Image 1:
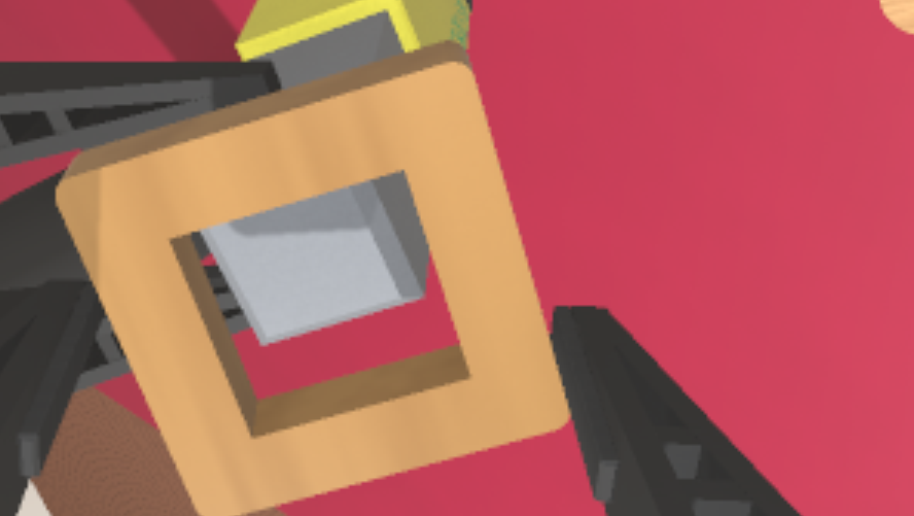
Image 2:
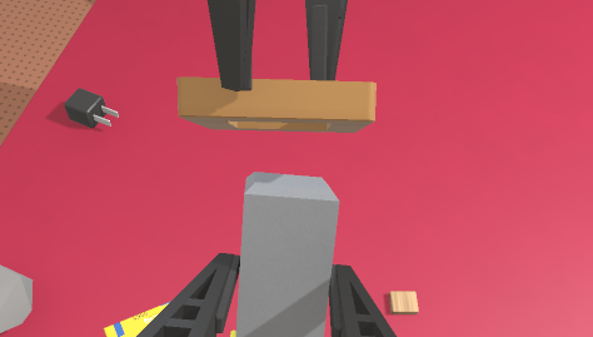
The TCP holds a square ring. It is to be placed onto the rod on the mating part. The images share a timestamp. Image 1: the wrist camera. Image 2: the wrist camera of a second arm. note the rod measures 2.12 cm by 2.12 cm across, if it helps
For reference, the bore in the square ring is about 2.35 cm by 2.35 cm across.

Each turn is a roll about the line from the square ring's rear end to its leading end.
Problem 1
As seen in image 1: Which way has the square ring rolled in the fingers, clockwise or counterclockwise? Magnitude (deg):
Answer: 21° counterclockwise
